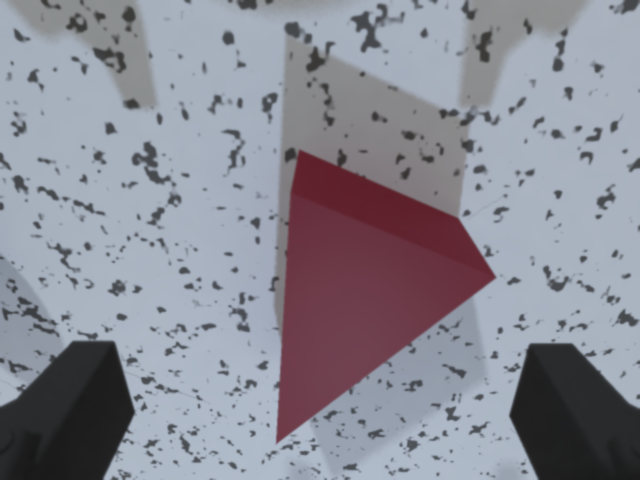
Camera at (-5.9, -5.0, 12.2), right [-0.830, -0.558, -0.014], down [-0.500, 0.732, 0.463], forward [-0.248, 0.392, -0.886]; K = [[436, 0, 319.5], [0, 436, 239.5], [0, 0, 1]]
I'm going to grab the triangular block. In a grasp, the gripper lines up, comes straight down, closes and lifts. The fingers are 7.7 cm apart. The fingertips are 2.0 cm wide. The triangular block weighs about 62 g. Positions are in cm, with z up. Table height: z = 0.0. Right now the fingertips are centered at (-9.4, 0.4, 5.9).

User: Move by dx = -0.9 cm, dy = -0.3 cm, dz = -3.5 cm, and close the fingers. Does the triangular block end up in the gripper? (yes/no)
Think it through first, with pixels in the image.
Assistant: Open fingertips: (213, 291) and (498, 293)
Their height above the table: 2.4 cm
Way in: clear.
The fingers overlap it by 1.0 cm from their tips.
Width at the pads: 4.5 cm
Once gripped, the pads press on it about 20° from head-on.
Weight: about 62 g
Center of mass: (346, 283), 0.6 cm horizontally from the middle of where it's gripped
The pads can hold that.
Answer: yes
